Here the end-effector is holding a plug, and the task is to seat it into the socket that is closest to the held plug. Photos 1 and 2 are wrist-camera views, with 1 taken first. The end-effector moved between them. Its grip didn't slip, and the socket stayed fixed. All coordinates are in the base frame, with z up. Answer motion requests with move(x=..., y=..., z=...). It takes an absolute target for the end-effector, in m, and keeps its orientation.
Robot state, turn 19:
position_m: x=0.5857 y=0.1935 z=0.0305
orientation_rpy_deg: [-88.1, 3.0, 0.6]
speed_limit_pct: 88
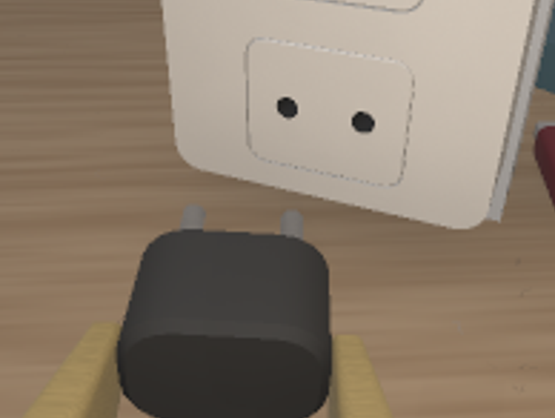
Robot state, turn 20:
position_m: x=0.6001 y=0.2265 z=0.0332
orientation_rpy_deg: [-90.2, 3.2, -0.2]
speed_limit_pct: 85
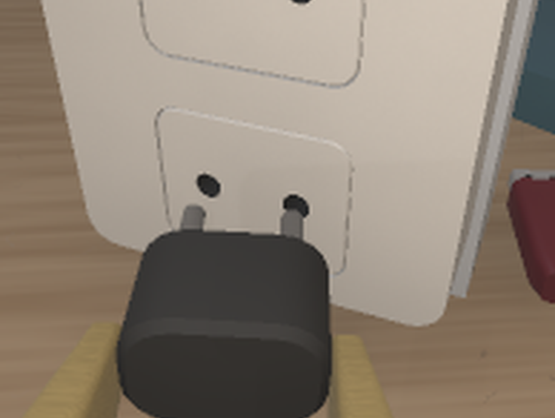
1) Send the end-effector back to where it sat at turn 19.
move(x=0.5857, y=0.1935, z=0.0305)
